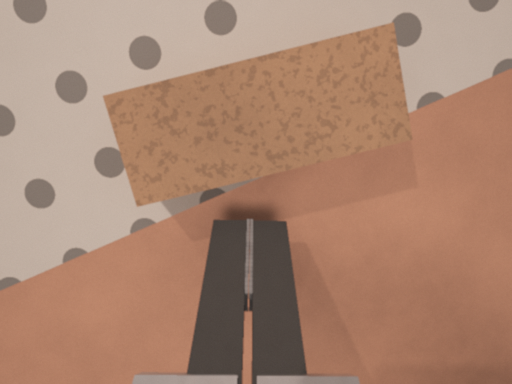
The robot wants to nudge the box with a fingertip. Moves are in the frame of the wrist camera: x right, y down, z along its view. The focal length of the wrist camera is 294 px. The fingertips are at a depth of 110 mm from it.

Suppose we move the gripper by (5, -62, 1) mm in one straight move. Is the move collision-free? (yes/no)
no
